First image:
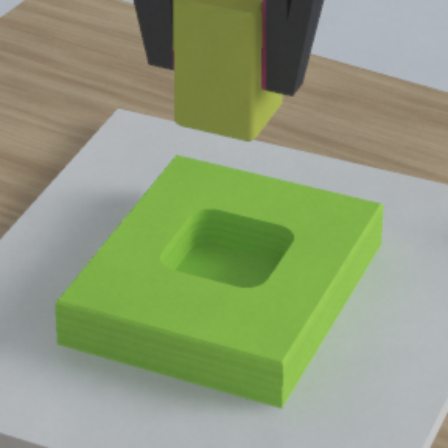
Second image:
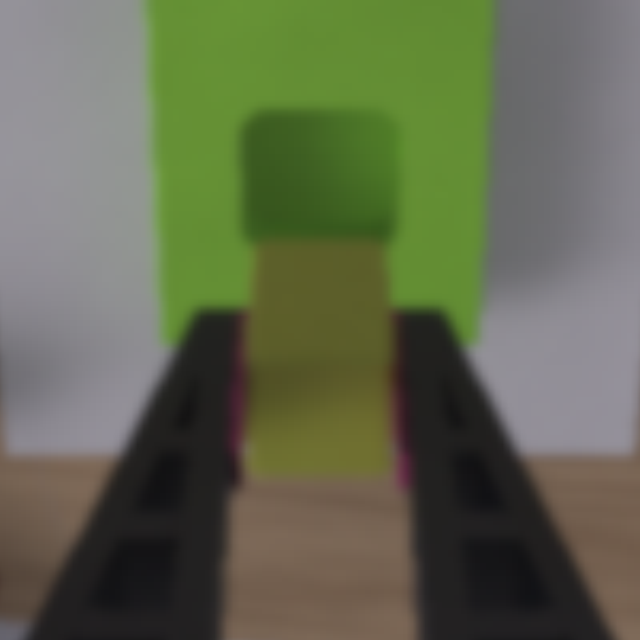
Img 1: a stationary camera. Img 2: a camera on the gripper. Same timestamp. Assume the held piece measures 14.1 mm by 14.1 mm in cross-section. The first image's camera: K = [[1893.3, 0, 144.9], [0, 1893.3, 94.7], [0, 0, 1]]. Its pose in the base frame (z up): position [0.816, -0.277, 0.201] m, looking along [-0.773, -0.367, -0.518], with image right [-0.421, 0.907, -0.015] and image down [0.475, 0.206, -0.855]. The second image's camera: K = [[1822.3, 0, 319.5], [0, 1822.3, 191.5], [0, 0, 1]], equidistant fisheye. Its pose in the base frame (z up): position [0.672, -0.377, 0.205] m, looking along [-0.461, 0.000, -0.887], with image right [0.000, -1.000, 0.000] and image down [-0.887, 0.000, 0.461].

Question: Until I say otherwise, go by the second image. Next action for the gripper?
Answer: It's lined up and straight, so push it straight in.
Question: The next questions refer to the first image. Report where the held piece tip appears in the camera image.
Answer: (228, 114)
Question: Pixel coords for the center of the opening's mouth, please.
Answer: (227, 247)
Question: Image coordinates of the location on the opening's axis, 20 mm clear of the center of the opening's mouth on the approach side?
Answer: (228, 148)
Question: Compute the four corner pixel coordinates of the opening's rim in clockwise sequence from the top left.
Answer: (198, 204), (301, 230), (259, 292), (152, 264)
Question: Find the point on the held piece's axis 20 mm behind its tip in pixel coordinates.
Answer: (229, 6)
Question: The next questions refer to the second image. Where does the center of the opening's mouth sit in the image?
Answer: (319, 182)
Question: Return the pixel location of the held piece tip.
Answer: (319, 296)
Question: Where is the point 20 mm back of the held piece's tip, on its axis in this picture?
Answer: (319, 402)
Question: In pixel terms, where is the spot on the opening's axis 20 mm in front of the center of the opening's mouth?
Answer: (319, 265)
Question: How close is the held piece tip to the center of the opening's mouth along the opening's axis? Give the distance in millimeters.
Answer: 26.5 mm
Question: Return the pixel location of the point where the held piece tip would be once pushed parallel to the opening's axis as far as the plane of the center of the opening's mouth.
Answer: (319, 182)
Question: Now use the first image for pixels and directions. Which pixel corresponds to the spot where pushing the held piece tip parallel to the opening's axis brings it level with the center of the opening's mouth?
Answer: (227, 247)
